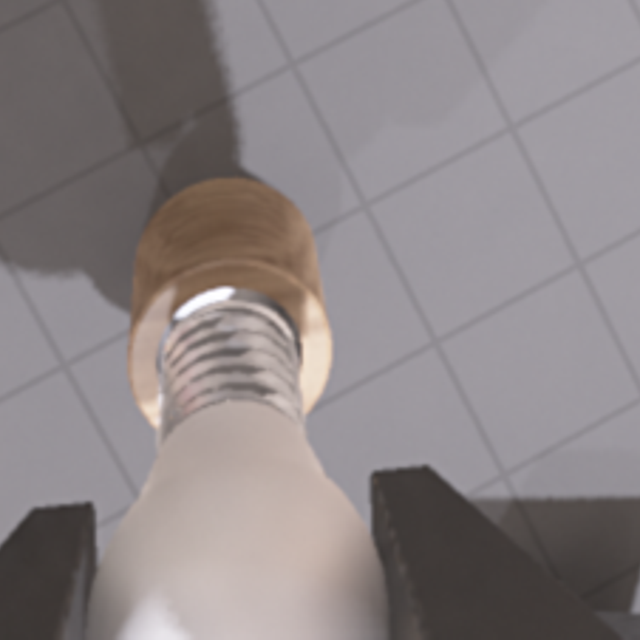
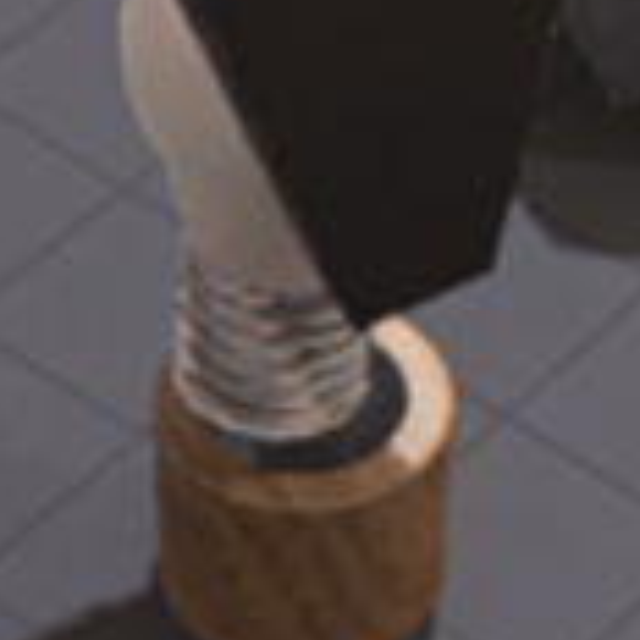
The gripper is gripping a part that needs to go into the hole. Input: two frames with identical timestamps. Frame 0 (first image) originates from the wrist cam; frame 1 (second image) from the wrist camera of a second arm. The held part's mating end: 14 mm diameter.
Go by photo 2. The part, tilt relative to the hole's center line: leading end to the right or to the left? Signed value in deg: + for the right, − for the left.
-5.4

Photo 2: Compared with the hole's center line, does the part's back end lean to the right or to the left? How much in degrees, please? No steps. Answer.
5.4° right
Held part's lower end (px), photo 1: (229, 355)
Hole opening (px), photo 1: (230, 358)
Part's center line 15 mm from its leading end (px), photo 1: (233, 478)
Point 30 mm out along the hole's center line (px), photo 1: (240, 598)
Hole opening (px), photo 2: (301, 396)
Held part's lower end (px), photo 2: (270, 377)
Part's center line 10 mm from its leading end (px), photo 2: (283, 268)
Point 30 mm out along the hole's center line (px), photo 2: (301, 66)
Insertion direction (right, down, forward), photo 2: [0.01, 0.63, 0.77]
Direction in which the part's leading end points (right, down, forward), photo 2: [-0.09, 0.66, 0.74]
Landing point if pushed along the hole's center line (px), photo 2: (270, 408)
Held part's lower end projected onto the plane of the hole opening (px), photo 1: (228, 336)
